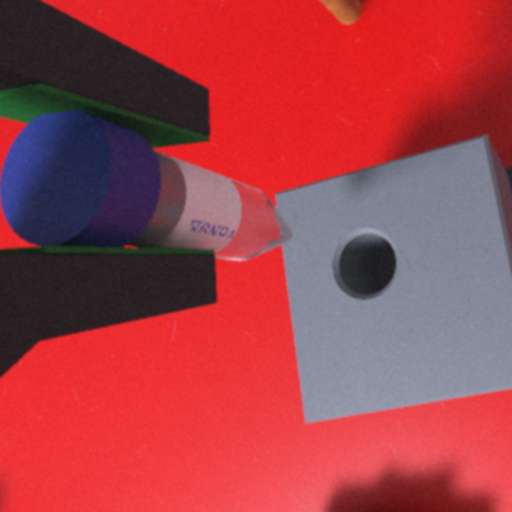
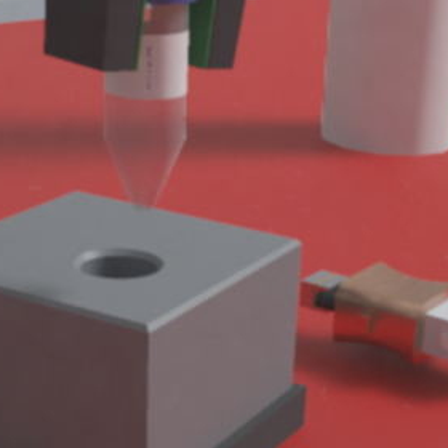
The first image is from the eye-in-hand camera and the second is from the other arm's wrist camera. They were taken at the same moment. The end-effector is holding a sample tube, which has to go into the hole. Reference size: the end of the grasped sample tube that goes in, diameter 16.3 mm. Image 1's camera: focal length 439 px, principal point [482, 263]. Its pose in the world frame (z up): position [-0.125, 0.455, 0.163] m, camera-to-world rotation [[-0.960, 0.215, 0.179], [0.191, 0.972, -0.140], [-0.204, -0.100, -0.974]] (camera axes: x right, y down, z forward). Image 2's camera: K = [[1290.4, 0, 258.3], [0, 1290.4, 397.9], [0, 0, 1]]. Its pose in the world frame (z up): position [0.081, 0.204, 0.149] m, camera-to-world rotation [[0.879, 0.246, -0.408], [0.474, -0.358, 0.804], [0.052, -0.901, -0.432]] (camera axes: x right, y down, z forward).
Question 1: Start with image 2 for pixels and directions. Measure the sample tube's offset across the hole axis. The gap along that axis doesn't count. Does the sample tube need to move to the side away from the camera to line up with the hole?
Yes
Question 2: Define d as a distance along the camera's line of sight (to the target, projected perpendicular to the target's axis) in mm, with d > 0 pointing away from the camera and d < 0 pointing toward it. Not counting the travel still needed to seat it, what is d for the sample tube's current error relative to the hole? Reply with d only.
-13.2
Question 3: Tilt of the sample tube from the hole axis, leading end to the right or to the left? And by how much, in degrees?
0°
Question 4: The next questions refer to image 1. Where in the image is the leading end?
[285, 234]
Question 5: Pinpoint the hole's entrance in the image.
[365, 263]
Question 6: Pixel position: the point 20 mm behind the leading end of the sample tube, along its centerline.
[222, 218]
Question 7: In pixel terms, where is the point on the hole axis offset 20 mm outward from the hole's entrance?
[325, 254]
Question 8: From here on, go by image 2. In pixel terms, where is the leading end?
[143, 207]
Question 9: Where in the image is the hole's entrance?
[118, 263]
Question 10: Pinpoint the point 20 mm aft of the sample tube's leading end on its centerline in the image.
[144, 112]
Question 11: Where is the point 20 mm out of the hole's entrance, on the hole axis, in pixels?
[119, 175]
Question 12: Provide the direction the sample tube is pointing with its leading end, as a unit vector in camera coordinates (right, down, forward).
[-0.05, 0.90, 0.43]
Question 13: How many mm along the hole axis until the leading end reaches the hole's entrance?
17.1 mm
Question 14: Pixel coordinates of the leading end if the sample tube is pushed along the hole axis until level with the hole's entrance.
[142, 284]
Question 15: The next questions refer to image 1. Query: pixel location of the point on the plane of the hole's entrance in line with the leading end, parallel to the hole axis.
[323, 244]
